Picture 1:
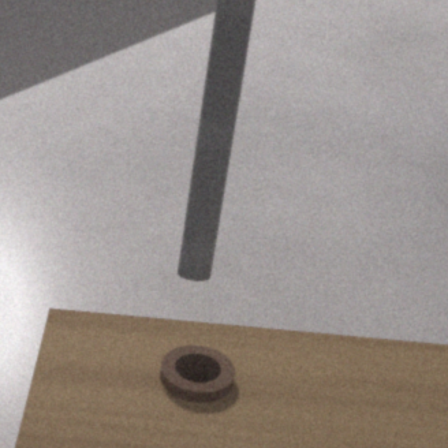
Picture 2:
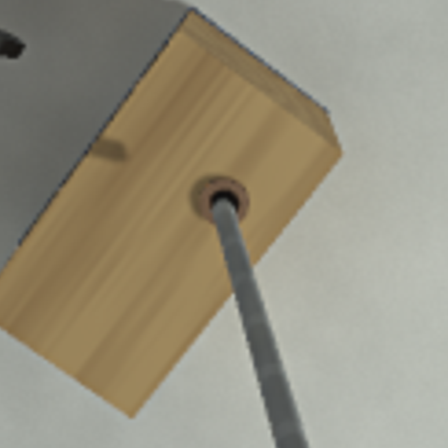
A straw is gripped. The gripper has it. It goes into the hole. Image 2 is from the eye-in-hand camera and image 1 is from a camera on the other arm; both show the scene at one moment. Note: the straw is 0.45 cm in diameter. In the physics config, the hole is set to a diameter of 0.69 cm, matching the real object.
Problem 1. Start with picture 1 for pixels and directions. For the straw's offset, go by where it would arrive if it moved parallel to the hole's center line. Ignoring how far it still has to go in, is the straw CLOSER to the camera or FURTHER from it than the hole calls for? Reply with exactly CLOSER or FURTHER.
CLOSER
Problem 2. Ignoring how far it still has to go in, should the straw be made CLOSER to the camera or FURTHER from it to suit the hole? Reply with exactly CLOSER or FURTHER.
FURTHER
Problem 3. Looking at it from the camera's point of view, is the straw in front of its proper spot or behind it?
front
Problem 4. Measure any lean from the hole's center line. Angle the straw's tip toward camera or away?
away
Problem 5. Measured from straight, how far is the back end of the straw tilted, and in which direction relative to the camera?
11°, away from the camera
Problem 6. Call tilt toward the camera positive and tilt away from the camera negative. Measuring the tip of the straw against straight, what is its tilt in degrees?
+11°
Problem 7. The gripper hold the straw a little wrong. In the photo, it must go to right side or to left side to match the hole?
Right side
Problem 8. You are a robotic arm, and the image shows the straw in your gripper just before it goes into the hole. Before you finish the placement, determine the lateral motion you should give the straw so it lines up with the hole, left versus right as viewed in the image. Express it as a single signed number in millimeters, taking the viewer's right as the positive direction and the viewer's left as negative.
+2.3 mm
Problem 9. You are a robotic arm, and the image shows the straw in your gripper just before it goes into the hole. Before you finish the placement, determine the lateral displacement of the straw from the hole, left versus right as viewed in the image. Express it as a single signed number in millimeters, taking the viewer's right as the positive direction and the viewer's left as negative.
-2.3 mm
